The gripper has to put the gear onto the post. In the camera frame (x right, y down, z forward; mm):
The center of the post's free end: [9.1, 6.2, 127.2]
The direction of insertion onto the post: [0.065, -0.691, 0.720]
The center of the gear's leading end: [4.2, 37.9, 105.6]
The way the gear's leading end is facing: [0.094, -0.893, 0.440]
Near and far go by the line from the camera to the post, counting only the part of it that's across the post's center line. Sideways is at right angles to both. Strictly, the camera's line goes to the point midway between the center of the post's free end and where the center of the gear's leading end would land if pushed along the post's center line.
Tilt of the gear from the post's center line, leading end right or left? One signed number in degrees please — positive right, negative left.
2

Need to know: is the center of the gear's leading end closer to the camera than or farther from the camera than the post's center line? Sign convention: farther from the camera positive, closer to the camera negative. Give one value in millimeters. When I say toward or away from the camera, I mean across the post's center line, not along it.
7.9

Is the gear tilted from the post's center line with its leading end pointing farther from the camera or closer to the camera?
Closer

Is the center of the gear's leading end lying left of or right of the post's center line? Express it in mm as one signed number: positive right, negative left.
-2.7
